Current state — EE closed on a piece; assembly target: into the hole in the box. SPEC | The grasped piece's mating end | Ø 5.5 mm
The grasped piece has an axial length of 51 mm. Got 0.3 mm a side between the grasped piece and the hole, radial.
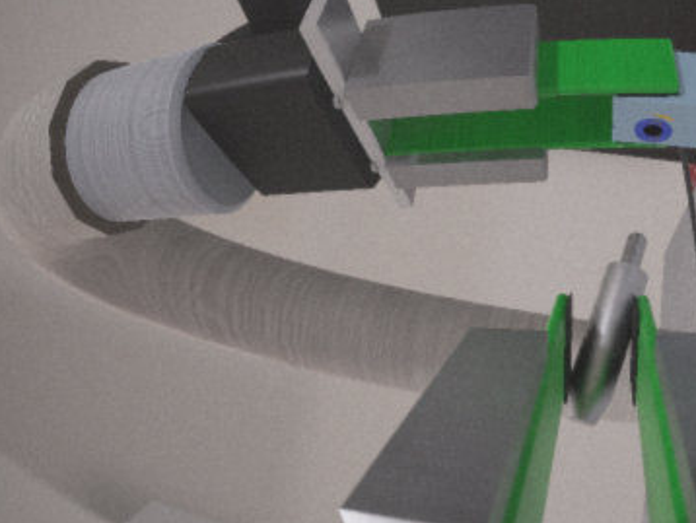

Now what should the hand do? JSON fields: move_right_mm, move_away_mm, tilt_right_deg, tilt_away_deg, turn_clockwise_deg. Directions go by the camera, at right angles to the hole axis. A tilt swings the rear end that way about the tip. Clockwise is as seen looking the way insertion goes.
{"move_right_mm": 2.4, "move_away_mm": 1.6, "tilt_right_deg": 12, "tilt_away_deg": 1, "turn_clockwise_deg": 0}

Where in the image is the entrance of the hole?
(652, 130)

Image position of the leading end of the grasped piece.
(638, 236)

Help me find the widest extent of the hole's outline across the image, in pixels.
20 px

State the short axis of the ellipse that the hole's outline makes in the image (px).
12 px

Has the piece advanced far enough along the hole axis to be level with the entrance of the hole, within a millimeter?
No

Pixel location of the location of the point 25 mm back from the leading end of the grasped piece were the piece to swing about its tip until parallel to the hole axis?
(632, 325)

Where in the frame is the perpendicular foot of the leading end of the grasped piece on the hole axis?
(647, 239)

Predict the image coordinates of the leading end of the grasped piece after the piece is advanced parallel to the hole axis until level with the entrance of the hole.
(645, 126)
